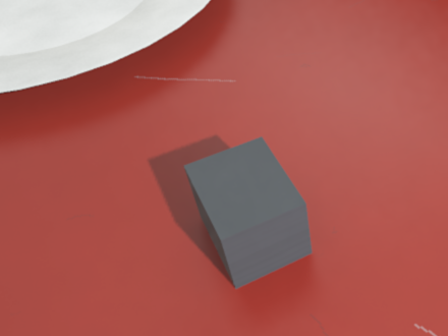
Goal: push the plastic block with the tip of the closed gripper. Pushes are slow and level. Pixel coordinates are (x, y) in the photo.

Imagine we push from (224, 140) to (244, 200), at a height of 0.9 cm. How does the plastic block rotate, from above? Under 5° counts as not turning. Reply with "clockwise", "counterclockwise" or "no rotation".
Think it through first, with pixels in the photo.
In the photo, it goes mostly down.
The center of mass is at (249, 210). Projected to the push's height, it's at (251, 221).
The push's line passes through the center of mass.
Pushing down, through the center of mass, slides it with almost no turn.
Answer: no rotation
